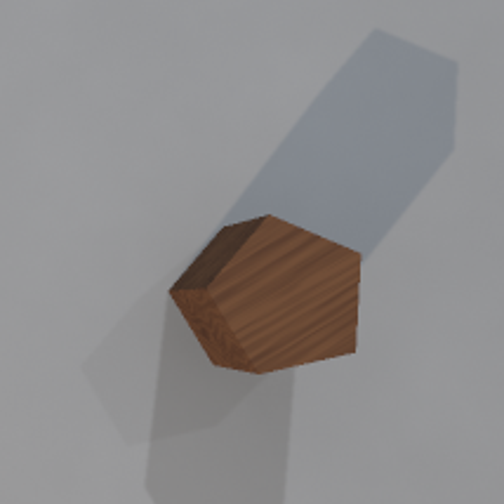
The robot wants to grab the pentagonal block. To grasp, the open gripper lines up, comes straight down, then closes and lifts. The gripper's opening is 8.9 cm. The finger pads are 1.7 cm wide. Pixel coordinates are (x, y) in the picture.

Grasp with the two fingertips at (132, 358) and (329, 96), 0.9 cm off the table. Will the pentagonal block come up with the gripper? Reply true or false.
true
